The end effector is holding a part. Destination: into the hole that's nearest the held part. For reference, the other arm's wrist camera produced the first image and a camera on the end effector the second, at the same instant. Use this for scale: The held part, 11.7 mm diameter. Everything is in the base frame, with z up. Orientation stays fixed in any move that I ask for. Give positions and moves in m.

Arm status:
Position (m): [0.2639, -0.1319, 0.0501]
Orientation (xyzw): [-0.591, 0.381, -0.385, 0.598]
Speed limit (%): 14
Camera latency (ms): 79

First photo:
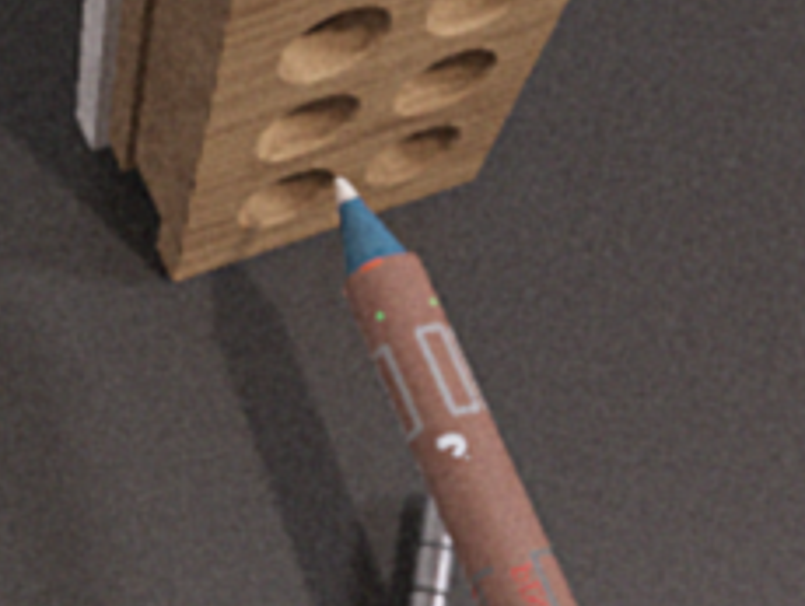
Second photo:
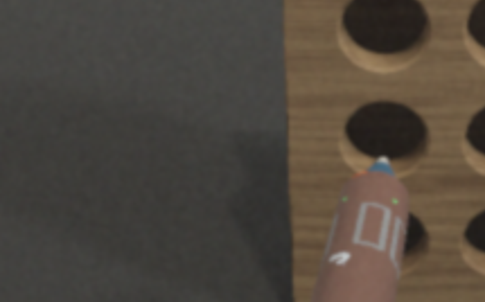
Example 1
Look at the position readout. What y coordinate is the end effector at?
-0.1319
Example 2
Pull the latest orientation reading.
[-0.591, 0.381, -0.385, 0.598]
